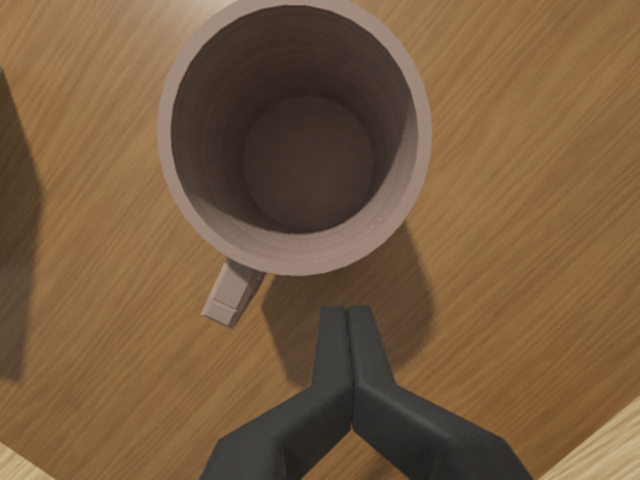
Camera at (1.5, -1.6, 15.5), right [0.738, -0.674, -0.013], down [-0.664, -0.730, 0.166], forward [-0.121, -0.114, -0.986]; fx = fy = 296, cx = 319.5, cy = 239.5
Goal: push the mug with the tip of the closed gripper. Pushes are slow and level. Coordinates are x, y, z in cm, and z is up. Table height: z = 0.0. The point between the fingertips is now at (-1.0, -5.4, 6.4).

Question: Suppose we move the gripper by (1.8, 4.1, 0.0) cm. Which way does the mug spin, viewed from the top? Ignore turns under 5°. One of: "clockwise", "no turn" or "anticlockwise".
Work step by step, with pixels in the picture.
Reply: The push goes from (345, 329) to (299, 199).
In the picture, it goes mostly up.
The center of mass is at (297, 173). Projected to the push's height, it's at (288, 167).
The push's line passes through the center of mass.
Pushing up, through the center of mass, slides it with almost no turn.
Answer: no turn

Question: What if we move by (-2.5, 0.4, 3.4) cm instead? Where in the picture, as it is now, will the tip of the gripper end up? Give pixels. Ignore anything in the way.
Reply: (262, 454)

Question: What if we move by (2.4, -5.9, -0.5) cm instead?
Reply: (502, 395)

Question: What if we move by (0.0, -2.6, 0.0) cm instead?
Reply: (397, 383)

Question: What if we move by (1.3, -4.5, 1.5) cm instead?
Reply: (483, 431)

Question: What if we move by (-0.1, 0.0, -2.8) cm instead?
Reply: (338, 300)

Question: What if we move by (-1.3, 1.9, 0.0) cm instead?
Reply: (278, 314)

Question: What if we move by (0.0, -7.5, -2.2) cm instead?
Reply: (457, 426)

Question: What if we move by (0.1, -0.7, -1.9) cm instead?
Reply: (355, 318)
